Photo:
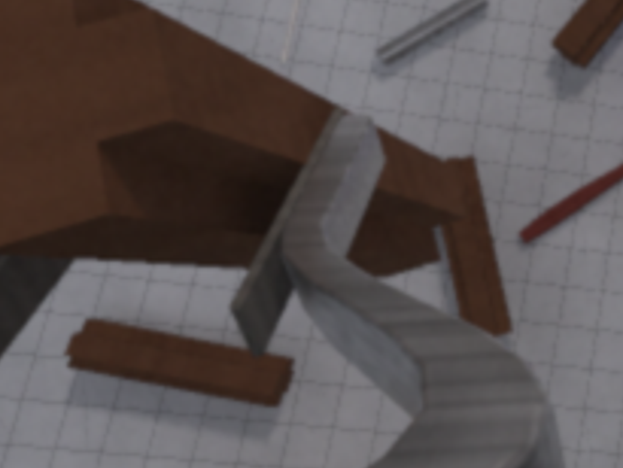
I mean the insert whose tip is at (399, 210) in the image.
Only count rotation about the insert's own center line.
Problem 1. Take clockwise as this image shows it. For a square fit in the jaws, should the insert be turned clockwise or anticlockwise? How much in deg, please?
Clockwise, 15 deg
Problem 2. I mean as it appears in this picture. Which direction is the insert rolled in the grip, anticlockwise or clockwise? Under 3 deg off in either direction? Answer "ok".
Anticlockwise
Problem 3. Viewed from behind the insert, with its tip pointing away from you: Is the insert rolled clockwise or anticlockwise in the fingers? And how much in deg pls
Anticlockwise, 15 deg
